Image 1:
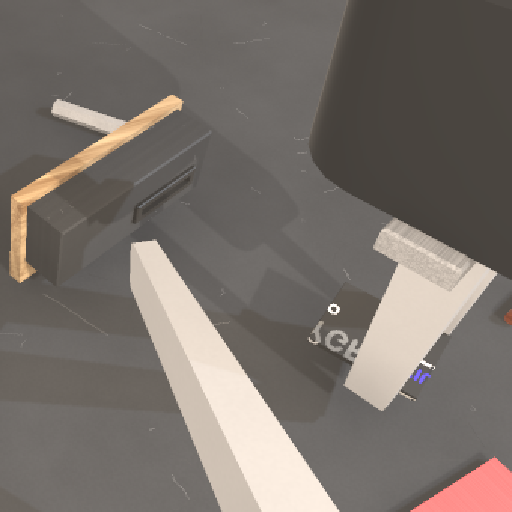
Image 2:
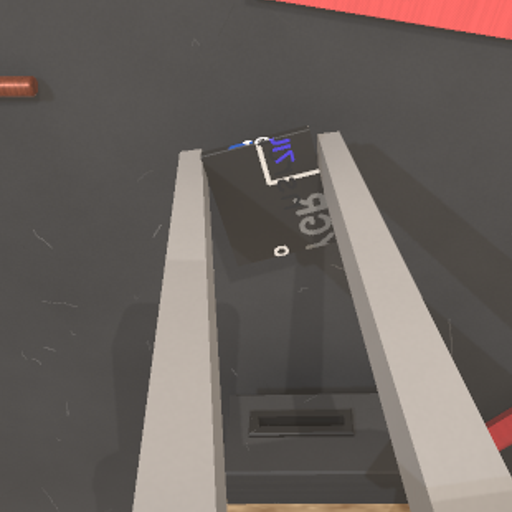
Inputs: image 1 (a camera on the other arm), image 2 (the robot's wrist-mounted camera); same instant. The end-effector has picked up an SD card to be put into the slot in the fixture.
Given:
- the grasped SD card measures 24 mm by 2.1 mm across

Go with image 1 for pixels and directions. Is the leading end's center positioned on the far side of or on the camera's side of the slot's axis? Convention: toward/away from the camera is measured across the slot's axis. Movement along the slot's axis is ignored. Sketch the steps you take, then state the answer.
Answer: Image 1: leading end at (326, 310), slot at (166, 195)
Image 2: leading end at (286, 252), slot at (300, 421)
Let g be the gap along the axis, d the offset away from image 1's camera, and s the offset downward in image 1
s ≈ 1.3 mm
In image 1 it looks 59.1 mm out along the axis: 0.93 g + 0.37 d = 59.1
In image 2 it looks -0.1 mm across the axis (right is positive): -0.62 d + 0.78 s = -0.1
Solving: g = 62.8 mm, d = 1.8 mm
Answer: Far side
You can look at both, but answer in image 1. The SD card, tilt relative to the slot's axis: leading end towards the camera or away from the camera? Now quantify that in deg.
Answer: 6° towards
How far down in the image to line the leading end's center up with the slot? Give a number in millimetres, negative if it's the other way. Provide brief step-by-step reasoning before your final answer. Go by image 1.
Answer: Leading end at (326, 310), slot at (166, 195)
Gap along the axis ≈ 63.0 mm
Pushed straight in, it lands at (165, 199)
Its miss has a component of 4.0 px down in the image
Scale that way ≈ 3.0 px/mm
Offset = 4.0 / 3.0 = 1.3 mm
Answer: -1.3
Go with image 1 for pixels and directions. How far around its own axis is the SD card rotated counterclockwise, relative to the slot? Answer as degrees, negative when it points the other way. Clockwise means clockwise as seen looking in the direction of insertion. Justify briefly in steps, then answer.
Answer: Across its leading end, its midline runs from (307, 338) to (344, 283)
Matched to the slot, that would run from (309, 335) to (342, 286)
So it's rolled about 8° counterclockwise
Answer: 8
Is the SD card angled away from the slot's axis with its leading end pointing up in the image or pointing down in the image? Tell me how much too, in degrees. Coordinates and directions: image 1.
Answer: 6° down
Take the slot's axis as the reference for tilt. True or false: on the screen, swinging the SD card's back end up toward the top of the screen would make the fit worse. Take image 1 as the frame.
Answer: True
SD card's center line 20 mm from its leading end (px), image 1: (391, 345)
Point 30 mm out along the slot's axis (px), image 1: (238, 244)
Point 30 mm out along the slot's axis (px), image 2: (294, 351)
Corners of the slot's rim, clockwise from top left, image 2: (257, 416), (343, 415), (344, 425), (257, 426)
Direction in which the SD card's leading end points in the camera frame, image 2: [0.23, 0.81, 0.53]
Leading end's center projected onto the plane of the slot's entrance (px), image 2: (299, 414)
